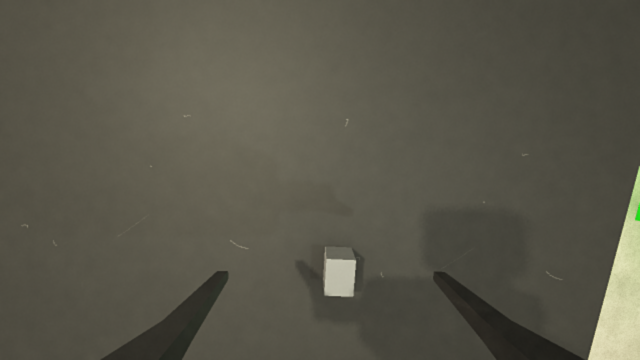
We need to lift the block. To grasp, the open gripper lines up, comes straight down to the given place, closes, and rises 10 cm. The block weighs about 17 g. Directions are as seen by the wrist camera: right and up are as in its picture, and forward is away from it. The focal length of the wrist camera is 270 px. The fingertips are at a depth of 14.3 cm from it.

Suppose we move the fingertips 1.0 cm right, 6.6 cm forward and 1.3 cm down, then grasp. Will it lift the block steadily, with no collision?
No.
